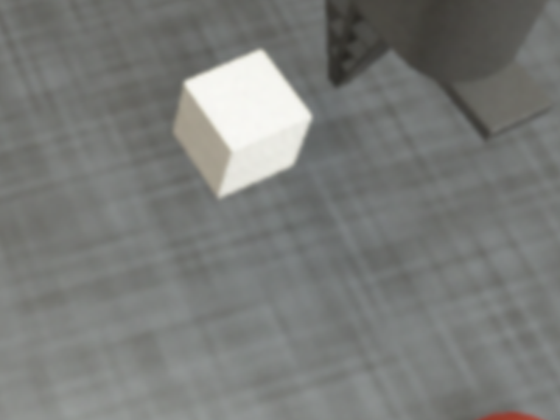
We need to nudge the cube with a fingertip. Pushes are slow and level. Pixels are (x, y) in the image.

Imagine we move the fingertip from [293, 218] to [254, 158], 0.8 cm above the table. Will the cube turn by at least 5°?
No.

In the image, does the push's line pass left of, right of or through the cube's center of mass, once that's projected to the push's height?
Through it

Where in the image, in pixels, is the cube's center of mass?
[239, 124]

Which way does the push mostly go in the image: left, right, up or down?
up
